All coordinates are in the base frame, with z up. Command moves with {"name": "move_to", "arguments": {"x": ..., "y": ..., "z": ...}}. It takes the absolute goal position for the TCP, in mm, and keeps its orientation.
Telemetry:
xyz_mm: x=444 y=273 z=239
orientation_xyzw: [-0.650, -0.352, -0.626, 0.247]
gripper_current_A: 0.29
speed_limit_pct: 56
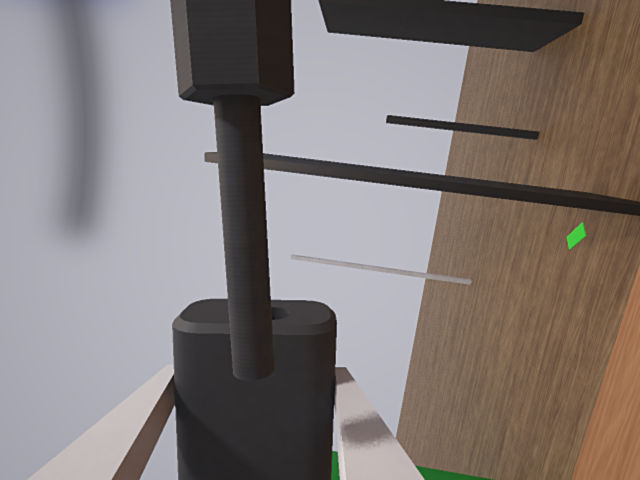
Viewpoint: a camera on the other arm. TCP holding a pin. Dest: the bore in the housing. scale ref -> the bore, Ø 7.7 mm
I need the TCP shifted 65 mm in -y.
{"name": "move_to", "arguments": {"x": 444, "y": 208, "z": 239}}
